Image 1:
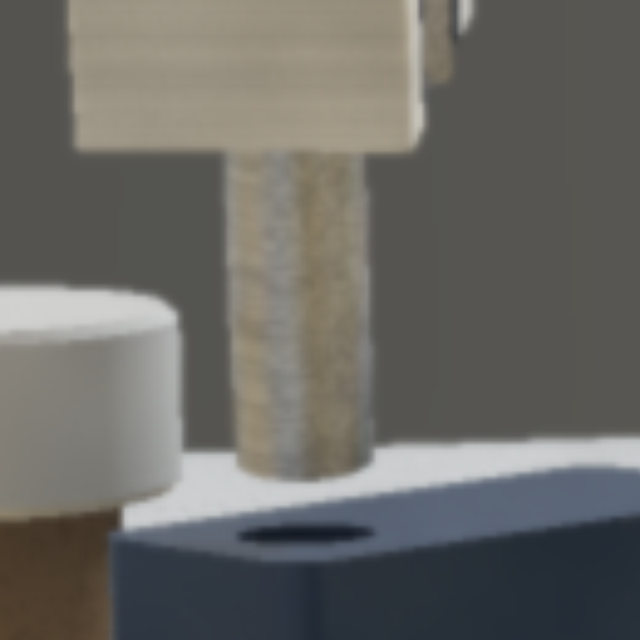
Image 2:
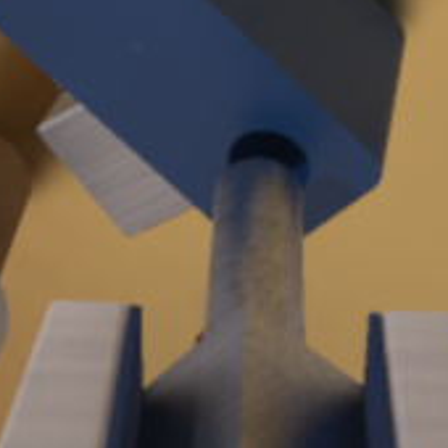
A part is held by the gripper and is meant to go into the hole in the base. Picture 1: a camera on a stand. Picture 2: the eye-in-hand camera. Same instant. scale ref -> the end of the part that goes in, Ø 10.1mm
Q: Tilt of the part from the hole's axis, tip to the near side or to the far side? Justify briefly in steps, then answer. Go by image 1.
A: If it were straight, the part would be seen about 82° from end-on
It's seen about 71° from end-on
Its rear end leans 82 - 71 = 11° to the near side, so its tip points to the far side
Final answer: Far side

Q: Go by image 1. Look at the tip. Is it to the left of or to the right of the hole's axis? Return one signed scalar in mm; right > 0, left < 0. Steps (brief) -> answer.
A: Tip at (304,459), hole at (305,534)
Gap along the axis ≈ 5.5 mm
Pushed straight in, it lands at (306,534)
Its miss has a component of 1.2 px right
Scale that way ≈ 13.75 px/mm
Offset = 1.2 / 13.75 = 0.1 mm
Final answer: +0.1

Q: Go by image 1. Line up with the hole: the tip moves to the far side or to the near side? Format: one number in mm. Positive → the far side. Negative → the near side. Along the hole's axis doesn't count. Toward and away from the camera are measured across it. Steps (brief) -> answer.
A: Image 1: tip at (304,459), hole at (305,534)
Image 2: tip at (258,194), hole at (268,165)
Let g be the gap along the axis, d the offset away from image 1's camera, and s the offset to the right in image 1
s ≈ 0.1 mm
In image 1 it looks 5.4 mm out along the axis: 0.99 g + 0.14 d = 5.4
In image 2 it looks -0.1 mm across the axis (right is positive): -0.93 d - 0.37 s = -0.1
Solving: g = 5.4 mm, d = 0.1 mm
Final answer: -0.1

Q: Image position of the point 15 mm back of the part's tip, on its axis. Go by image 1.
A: (297,262)

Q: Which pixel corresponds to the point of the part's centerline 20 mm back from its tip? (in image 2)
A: (254,325)

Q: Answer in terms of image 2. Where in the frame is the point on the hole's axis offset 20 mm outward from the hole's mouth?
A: (229,285)

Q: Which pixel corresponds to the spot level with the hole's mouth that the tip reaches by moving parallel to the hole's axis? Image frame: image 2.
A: (268,164)
